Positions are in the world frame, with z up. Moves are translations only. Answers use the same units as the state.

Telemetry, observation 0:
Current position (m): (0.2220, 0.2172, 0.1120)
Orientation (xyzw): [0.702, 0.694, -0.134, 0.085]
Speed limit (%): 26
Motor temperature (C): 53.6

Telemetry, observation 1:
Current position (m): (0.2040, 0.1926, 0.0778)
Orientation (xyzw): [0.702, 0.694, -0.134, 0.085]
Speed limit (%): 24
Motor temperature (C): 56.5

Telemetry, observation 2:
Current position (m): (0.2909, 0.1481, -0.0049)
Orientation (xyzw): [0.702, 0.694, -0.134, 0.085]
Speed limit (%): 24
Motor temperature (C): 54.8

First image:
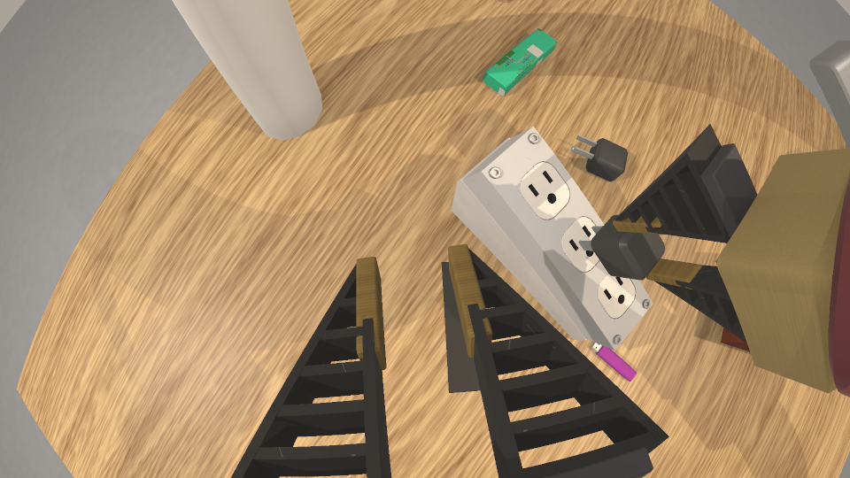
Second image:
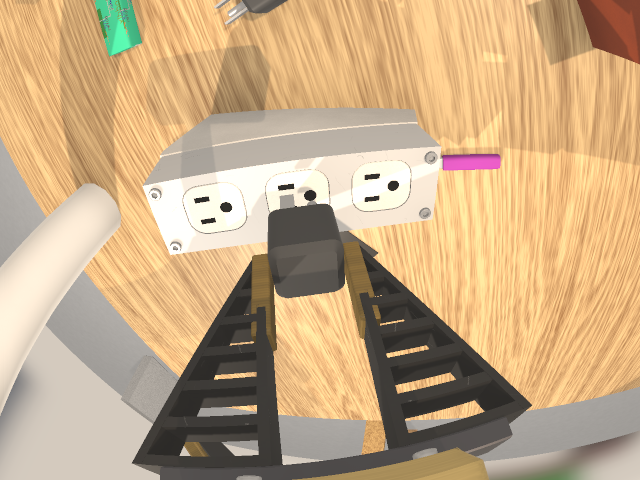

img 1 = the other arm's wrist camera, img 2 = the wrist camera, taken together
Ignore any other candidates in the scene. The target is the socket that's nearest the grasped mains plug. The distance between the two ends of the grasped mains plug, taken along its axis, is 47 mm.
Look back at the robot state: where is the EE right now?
(0.2909, 0.1481, -0.0049)
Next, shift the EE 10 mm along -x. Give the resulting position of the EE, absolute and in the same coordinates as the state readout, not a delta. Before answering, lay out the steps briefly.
Now at (0.2909, 0.1481, -0.0049)
Move by (-0.0100, 0.0000, 0.0000)
x: 0.2909 - 0.0100 = 0.2809
y: 0.1481 + 0.0000 = 0.1481
z: -0.0049 + 0.0000 = -0.0049
So: (0.2809, 0.1481, -0.0049)
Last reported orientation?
[0.702, 0.694, -0.134, 0.085]
